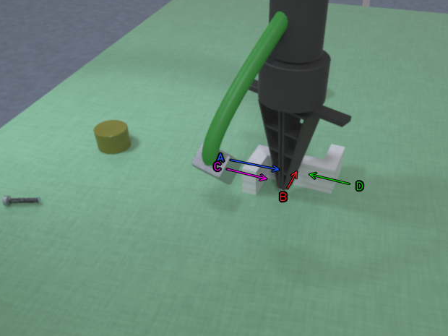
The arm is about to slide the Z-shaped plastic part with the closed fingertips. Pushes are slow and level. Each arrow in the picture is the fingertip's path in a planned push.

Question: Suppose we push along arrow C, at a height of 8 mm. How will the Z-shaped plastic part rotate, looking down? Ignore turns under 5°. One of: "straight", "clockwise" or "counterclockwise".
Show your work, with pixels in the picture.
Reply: The push goes from (226, 169) to (266, 178).
In the picture, it goes mostly right.
The center of mass is at (294, 168). Projected to the push's height, it's at (294, 174).
The push's line passes below the center of mass.
Pushing right, below the center of mass, turns it counterclockwise.
Answer: counterclockwise
